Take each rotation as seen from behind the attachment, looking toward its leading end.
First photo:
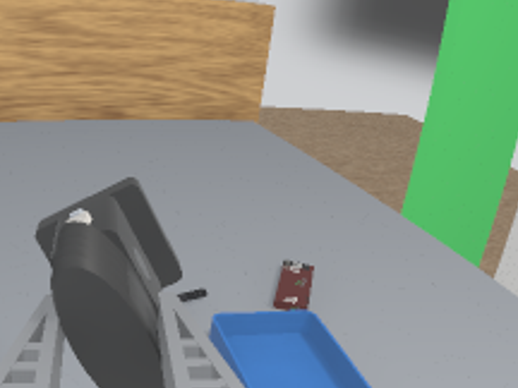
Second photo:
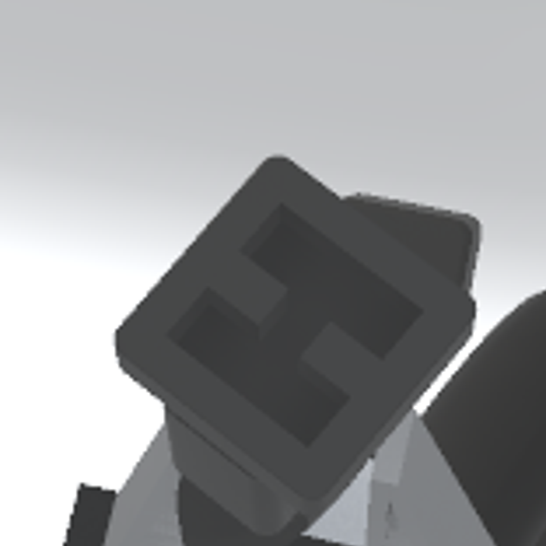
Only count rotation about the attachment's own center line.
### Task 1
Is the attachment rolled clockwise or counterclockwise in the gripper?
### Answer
Counterclockwise
